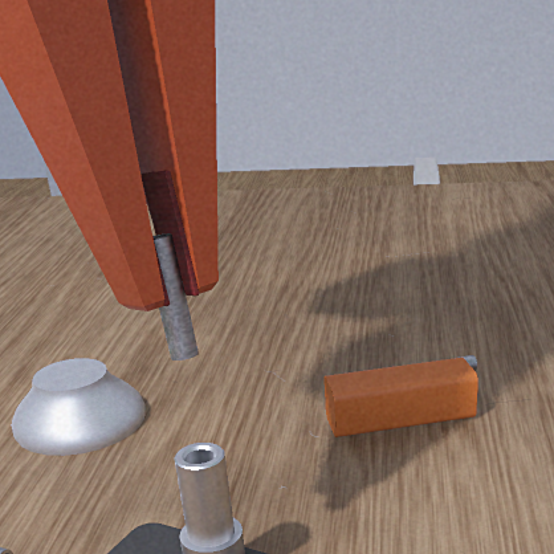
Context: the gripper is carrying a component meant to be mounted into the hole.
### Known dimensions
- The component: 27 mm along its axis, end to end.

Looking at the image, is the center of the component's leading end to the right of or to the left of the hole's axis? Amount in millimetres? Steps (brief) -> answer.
Bottom at (185, 356), hole at (199, 454)
Gap along the axis ≈ 26.8 mm
Pushed straight in, it lands at (199, 454)
Its miss has a component of 0.3 px to the right
Scale that way ≈ 4.08 px/mm
Offset = 0.3 / 4.08 = 0.1 mm
=> right, 0.1 mm
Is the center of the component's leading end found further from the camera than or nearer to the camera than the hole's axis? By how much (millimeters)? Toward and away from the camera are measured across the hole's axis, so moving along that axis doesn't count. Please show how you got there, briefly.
Bottom at (185, 356), hole at (199, 454)
Gap along the axis ≈ 26.8 mm
Pushed straight in, it lands at (199, 454)
Its miss has a component of 0.1 px further from the camera
Scale that way ≈ 2.09 px/mm
Offset = 0.1 / 2.09 = 0.0 mm
=> 0.0 mm
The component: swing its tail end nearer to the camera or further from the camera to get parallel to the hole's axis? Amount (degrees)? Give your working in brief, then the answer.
If it were straight, the component would be seen about 66° from end-on
It's seen about 76° from end-on
Its tail end leans 76 - 66 = 10° further from the camera, so its bottom points nearer to the camera
=> nearer, 10°
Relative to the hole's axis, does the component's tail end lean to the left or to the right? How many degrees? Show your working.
Bottom at (185, 356)
20 mm back along its center line: (164, 269)
If it were straight, that would be at (172, 272)
The difference has a component of 7.2 px to the left
At about 4.6 px/mm, that's 7.2 / 4.6 = 1.6 mm
Its tail end leans asin(1.6 / 20) = 5° that way, so its bottom points to the right
=> left, 5°
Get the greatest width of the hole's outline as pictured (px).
29 px
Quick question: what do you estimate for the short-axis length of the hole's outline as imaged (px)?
15 px
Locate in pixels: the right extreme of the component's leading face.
(198, 353)
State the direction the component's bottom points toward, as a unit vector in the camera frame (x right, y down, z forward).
[0.16, 0.91, 0.38]
